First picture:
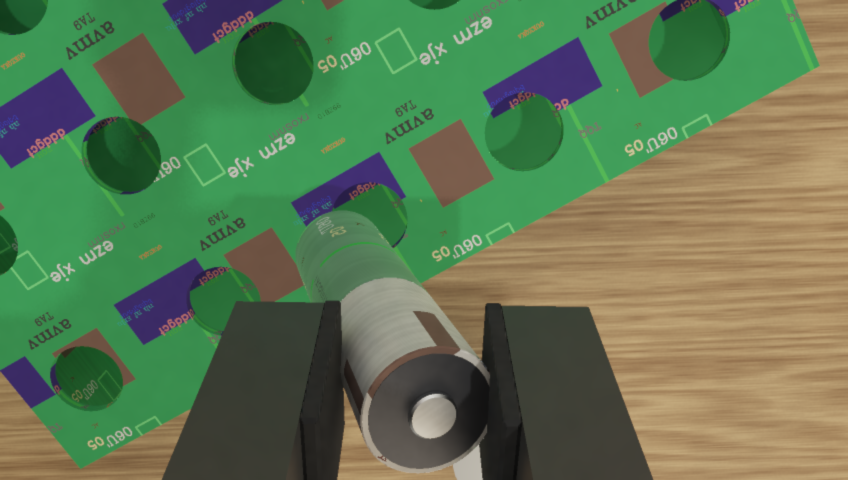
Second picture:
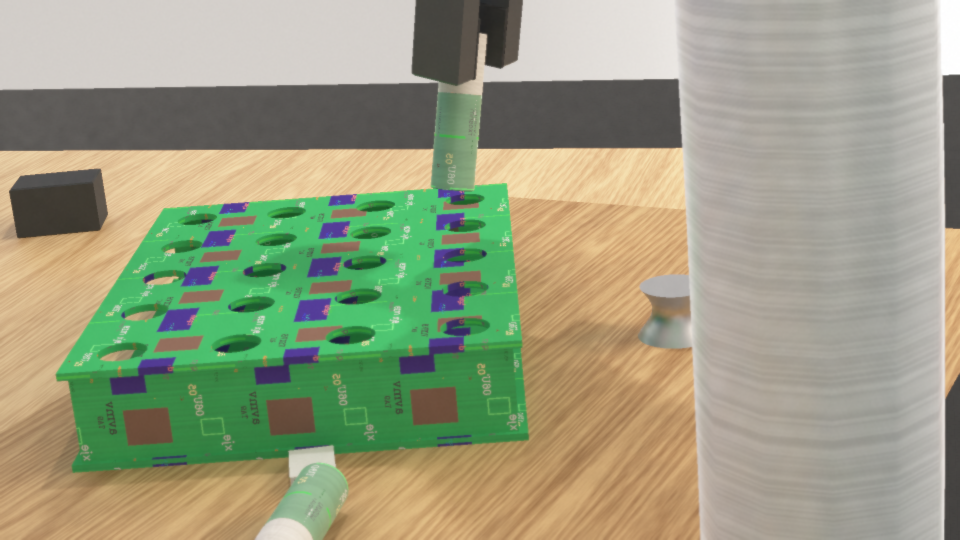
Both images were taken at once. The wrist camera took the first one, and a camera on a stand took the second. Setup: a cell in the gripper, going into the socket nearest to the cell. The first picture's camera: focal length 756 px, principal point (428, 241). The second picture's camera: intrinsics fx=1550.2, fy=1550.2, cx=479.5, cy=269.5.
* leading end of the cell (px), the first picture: (339, 252)
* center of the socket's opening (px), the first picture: (369, 219)
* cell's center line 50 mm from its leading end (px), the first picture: (401, 360)
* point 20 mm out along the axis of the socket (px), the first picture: (363, 243)
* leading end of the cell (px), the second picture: (452, 189)
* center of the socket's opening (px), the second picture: (465, 255)
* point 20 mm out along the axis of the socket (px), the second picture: (461, 210)
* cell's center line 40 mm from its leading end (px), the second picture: (460, 93)
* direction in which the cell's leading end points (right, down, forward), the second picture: [-0.08, 0.99, 0.10]
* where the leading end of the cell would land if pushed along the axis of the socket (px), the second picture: (457, 258)
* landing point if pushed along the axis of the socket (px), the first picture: (352, 215)
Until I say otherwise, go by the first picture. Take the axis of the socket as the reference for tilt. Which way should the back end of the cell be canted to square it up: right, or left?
It should be canted left.
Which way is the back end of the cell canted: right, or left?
It's canted right.
